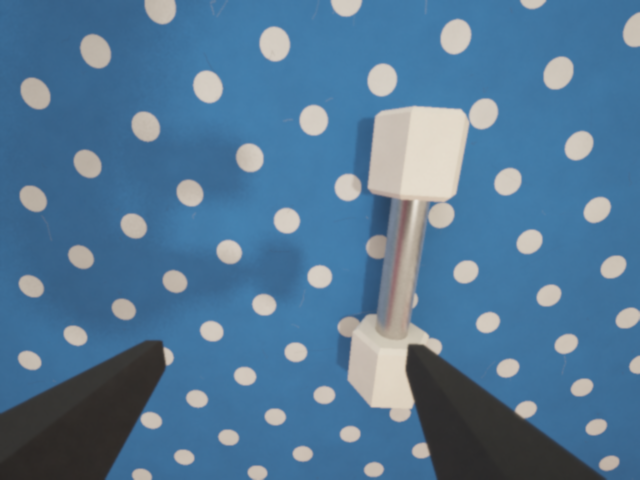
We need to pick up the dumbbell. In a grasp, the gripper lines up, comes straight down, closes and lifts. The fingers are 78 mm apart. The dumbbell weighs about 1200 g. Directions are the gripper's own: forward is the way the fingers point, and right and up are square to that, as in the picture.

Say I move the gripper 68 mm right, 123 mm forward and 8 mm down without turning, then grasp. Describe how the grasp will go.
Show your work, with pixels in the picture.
Open fingertips: [343, 255] and [449, 257]
Their height above the table: 11 mm
Way in: clear.
The fingers overlap it by 26 mm from their tips.
Width at the pads: 24 mm
Once gripped, the pads press on it head-on.
Weight: about 1200 g
Center of mass: [400, 267], 3 mm horizontally from the middle of where it's gripped
The pads can hold that.
Answer: It's held firmly, and lifts cleanly.

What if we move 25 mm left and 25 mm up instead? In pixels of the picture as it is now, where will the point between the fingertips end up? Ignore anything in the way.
[201, 281]

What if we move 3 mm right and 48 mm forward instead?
[303, 289]

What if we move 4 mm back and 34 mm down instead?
[285, 448]

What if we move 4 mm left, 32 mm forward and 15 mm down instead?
[285, 336]
